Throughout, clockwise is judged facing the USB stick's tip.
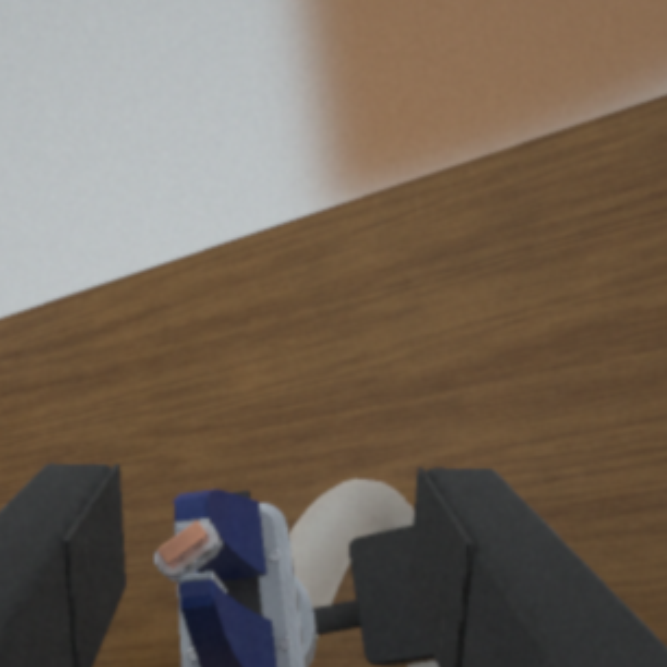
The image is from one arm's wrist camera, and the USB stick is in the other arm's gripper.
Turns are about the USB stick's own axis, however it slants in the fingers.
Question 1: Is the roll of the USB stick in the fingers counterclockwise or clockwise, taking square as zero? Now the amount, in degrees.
32° counterclockwise
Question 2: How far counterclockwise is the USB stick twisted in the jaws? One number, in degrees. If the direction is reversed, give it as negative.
32
